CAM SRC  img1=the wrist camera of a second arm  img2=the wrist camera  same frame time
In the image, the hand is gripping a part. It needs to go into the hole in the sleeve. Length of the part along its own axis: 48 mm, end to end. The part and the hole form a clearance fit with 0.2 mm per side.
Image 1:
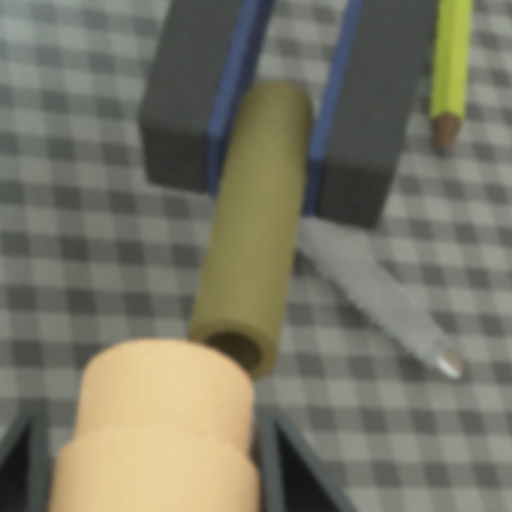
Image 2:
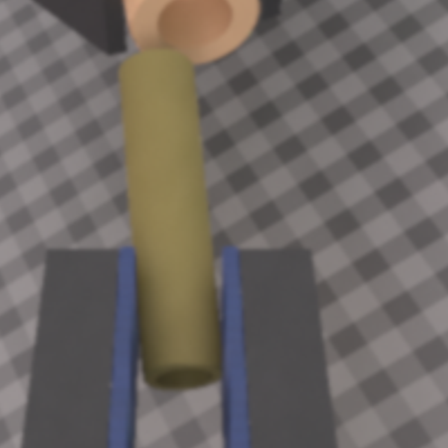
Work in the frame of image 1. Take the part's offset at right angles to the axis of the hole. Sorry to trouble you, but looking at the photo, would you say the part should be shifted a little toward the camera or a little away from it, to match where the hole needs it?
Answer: toward

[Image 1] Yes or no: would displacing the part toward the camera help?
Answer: Yes

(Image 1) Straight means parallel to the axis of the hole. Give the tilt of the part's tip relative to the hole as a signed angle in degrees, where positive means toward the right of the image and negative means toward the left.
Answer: -4.5°

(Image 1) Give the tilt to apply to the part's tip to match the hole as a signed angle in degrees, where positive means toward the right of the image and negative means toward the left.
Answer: +4.5°

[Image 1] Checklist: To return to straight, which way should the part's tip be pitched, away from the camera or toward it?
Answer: The tip should be pitched 8.8° away from the camera.

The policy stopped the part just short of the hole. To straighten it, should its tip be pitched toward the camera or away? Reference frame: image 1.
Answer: Its tip should be pitched away from the camera.

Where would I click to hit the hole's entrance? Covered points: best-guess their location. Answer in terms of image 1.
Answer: [167, 386]

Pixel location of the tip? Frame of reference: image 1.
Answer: [230, 353]

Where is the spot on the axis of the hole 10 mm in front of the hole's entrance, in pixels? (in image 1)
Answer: [176, 316]

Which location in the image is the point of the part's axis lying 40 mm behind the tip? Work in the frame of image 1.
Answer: [270, 145]

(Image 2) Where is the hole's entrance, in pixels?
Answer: [194, 20]

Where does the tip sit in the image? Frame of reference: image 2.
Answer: [156, 71]

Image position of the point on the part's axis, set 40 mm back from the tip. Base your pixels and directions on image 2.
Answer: [179, 324]

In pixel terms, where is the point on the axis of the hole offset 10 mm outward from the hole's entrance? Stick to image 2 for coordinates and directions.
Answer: [206, 70]

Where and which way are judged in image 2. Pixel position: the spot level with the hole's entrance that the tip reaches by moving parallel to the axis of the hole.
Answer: [149, 36]

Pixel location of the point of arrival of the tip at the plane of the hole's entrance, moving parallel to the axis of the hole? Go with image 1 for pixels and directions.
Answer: [226, 402]
